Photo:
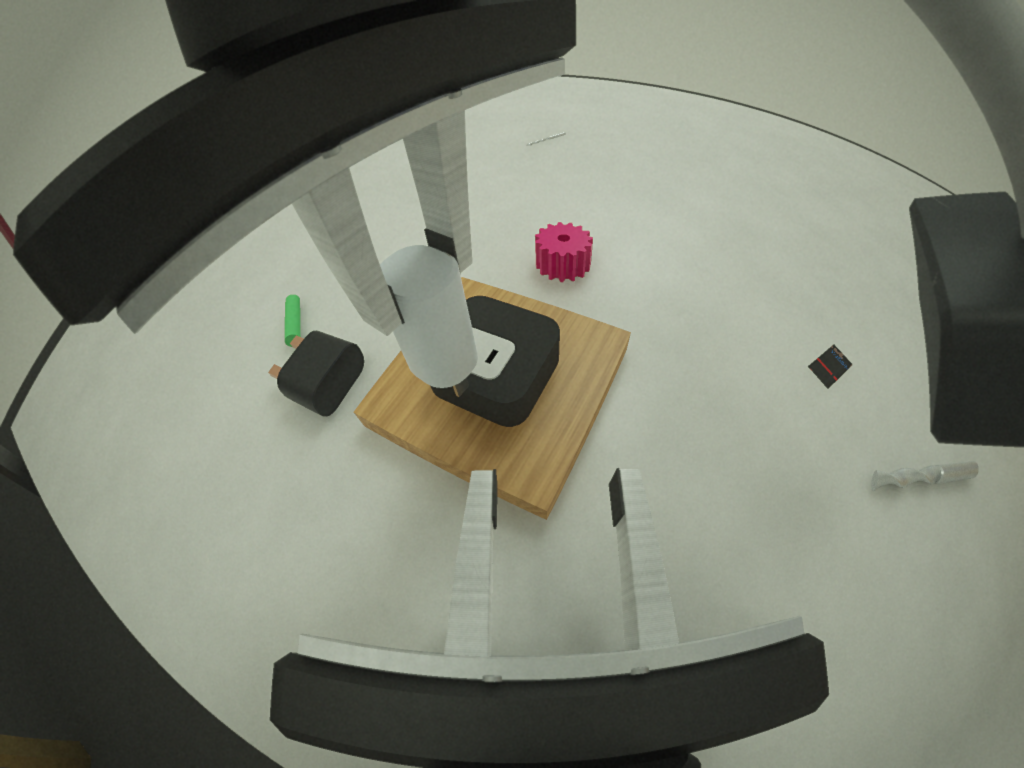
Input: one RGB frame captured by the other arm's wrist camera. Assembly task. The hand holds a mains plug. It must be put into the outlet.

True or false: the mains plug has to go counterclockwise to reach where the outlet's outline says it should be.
True.
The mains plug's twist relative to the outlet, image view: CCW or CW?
CW
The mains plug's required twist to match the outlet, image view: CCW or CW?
CCW
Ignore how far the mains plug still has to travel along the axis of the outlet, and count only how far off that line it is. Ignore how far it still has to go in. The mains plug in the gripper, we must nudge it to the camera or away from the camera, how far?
Away from the camera, 13 mm.
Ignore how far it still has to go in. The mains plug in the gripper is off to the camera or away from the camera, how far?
To the camera, 13 mm.
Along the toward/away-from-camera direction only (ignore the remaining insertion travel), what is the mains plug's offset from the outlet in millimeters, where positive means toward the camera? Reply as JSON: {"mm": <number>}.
{"mm": 13}
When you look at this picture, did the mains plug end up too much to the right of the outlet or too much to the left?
left
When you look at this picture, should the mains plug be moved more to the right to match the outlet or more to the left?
right
